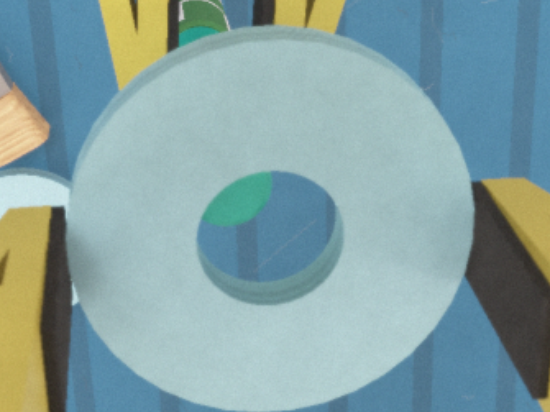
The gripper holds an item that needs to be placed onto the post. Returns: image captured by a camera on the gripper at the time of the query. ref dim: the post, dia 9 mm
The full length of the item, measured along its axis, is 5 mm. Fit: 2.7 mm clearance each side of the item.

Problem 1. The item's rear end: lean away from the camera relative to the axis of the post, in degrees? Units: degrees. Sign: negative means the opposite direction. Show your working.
If it were straight, the item would be seen about 22° from end-on
It's seen about 25° from end-on
Its rear end leans 25 - 22 = 3° further from the camera, so its leading end points nearer to the camera
Answer: 3
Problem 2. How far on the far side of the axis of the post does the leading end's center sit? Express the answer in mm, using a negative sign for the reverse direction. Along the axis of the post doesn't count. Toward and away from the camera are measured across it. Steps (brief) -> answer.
Leading end at [264, 218], post at [227, 186]
Gap along the axis ≈ 1.1 mm
Pushed straight on, it lands at [263, 214]
Its miss has a component of 35.7 px further from the camera
Scale that way ≈ 9.32 px/mm
Offset = 35.7 / 9.32 = 3.8 mm
Answer: 3.8
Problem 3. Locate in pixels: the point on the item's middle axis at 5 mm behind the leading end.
[270, 239]
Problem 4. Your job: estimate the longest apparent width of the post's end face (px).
78
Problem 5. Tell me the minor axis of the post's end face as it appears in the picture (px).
73
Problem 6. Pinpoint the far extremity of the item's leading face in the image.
[303, 380]
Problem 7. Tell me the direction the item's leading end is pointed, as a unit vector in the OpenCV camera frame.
[-0.03, -0.47, 0.88]
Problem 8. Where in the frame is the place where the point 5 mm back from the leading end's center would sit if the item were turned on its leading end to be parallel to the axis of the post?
[269, 237]
